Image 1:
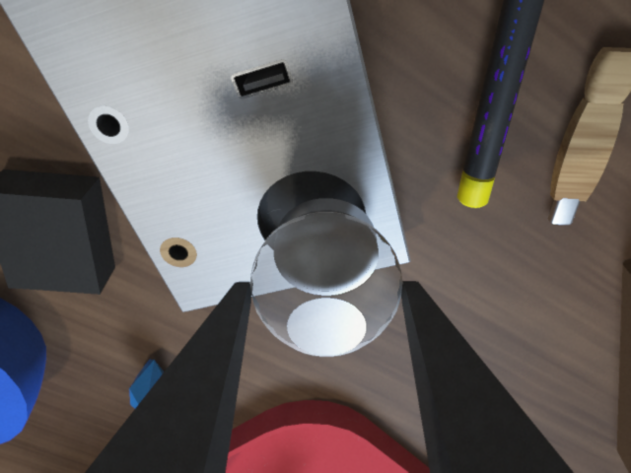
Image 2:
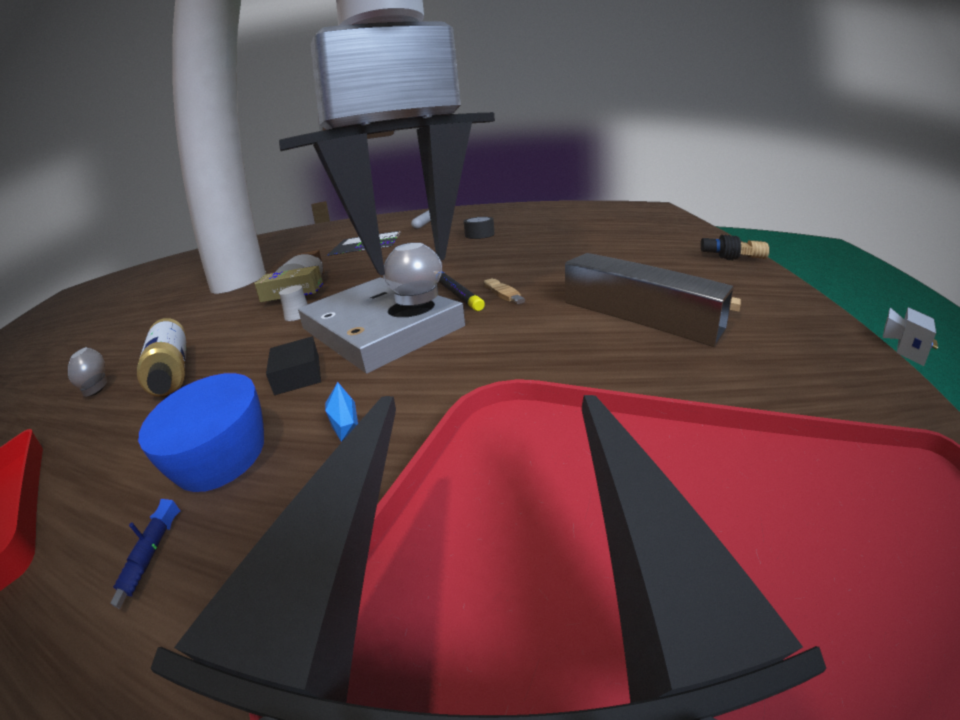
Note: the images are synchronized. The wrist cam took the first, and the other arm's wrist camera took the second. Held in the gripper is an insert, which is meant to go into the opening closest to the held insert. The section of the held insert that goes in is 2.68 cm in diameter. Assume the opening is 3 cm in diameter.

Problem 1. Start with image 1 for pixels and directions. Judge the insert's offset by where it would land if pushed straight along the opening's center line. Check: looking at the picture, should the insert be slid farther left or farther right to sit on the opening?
Farther left

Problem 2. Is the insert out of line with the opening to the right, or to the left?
right

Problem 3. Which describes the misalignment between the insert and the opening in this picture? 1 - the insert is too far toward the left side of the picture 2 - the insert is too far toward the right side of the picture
2

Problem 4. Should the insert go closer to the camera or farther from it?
Closer

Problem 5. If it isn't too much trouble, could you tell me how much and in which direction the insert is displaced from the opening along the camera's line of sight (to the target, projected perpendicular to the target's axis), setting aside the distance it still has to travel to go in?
2 mm away from the camera

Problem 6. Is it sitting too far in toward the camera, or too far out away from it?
Too far out away from it
